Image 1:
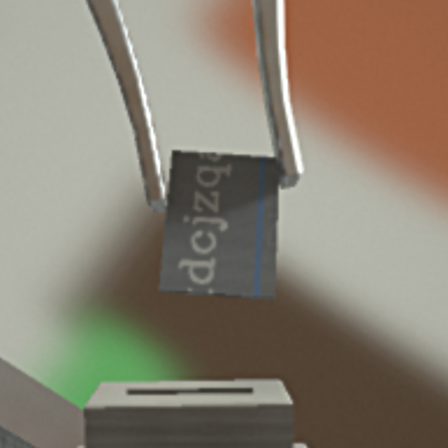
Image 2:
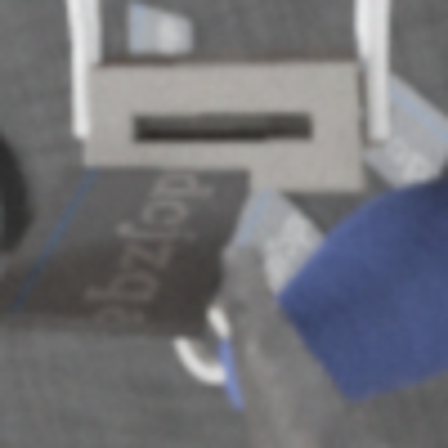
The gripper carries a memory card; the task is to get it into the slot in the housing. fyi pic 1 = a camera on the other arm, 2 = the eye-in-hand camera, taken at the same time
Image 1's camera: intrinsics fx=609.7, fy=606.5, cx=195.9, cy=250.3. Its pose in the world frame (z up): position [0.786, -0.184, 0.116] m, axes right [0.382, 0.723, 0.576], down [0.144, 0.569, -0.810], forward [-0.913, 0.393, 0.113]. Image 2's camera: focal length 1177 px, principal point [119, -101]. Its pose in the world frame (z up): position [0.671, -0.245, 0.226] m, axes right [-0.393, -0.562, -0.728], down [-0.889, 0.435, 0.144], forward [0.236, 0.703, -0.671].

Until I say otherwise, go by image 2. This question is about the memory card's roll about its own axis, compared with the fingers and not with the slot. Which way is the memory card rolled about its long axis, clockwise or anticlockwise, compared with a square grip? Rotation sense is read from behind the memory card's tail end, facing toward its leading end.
Anticlockwise
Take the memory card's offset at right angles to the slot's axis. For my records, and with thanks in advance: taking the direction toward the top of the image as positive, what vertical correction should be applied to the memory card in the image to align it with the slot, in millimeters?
+3 mm
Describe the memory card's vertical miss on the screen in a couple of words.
Too far down
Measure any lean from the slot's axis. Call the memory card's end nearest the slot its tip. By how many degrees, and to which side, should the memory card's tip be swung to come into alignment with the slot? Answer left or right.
4 degrees, left
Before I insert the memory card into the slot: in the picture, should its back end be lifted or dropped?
Lifted
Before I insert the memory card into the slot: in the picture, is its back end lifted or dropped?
Dropped
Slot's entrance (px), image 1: [189, 391]
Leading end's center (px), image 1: [216, 295]
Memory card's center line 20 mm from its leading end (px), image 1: [222, 205]
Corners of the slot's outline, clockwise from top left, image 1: [126, 389], [252, 387], [254, 393], [124, 395]
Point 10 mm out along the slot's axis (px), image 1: [188, 342]
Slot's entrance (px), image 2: [220, 127]
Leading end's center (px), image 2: [158, 173]
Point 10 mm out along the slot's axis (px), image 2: [212, 139]
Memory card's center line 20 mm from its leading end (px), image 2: [117, 260]
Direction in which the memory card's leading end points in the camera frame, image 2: [0.26, -0.28, 0.93]
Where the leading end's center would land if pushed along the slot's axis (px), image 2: [180, 147]
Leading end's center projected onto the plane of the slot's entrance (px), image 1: [218, 387]
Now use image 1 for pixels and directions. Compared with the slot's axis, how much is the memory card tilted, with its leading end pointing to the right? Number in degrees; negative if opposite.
-5
